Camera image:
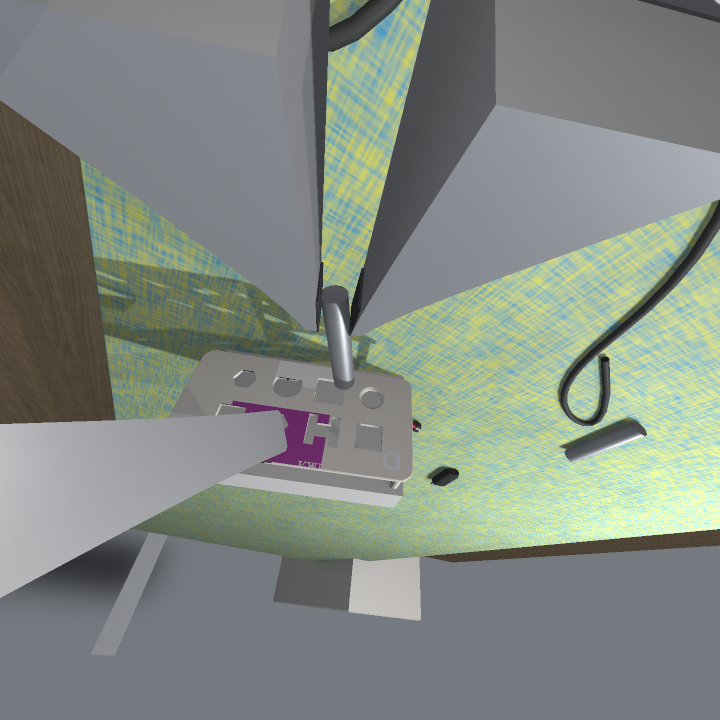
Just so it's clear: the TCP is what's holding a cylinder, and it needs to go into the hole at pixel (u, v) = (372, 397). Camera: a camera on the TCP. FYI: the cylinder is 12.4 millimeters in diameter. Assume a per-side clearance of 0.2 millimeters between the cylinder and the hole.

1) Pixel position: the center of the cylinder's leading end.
(344, 381)

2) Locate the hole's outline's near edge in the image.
(370, 406)

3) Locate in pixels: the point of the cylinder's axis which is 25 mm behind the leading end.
(341, 354)

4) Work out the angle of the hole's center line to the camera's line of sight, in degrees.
33

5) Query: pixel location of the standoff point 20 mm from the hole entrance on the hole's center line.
(377, 379)

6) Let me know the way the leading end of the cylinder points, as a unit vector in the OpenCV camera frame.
[0.03, 0.63, 0.78]

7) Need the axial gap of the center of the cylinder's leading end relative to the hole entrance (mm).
8.3

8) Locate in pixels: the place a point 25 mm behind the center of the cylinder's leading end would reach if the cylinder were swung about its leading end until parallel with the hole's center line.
(348, 354)

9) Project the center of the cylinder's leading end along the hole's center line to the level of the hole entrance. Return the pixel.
(343, 388)

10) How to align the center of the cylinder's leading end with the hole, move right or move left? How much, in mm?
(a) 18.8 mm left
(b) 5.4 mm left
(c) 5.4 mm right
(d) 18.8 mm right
d

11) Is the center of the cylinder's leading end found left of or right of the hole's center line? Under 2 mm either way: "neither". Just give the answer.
left

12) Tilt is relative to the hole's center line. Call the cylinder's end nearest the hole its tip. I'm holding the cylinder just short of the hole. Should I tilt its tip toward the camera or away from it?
Toward the camera.

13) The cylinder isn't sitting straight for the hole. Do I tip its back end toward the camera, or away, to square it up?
Away

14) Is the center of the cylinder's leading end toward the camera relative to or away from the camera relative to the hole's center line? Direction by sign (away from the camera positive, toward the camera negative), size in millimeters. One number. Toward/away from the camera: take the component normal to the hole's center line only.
+1.8

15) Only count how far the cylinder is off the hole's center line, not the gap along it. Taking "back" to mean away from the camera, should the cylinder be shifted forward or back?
forward

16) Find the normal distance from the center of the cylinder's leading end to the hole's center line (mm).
18.9
